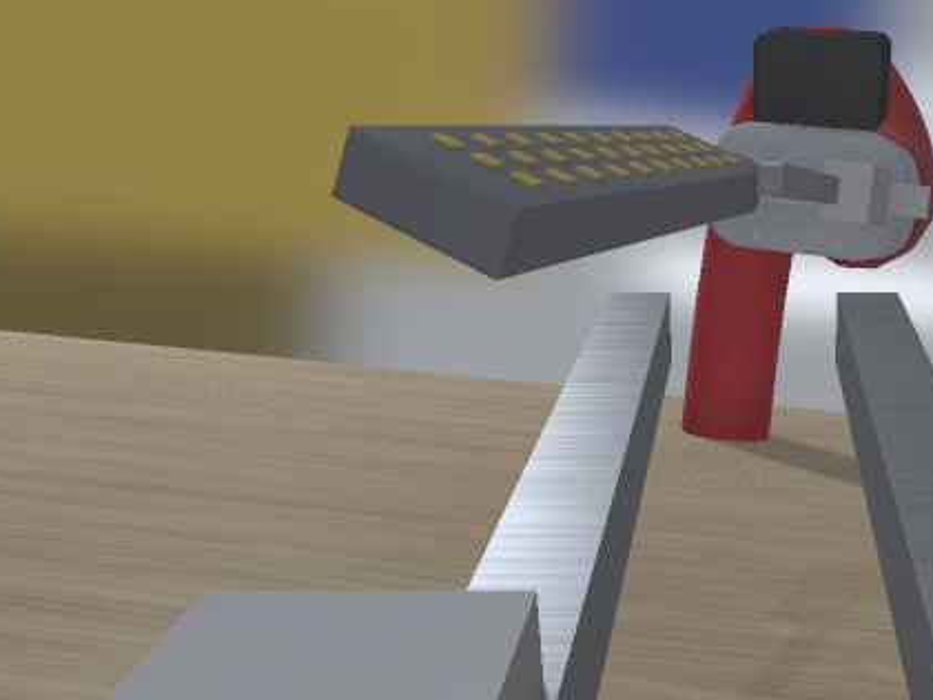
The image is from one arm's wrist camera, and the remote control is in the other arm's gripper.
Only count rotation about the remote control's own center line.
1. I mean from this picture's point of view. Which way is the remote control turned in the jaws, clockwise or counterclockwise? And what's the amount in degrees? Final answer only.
Clockwise, 18°
